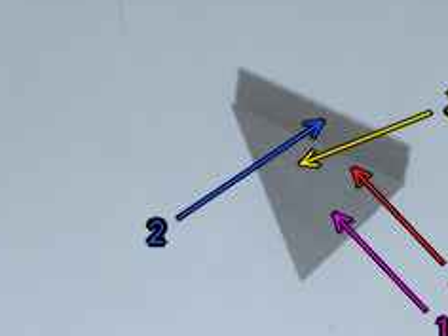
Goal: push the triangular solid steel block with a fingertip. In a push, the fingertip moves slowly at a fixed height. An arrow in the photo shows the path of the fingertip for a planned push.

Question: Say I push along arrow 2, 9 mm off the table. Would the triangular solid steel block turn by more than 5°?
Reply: Yes.
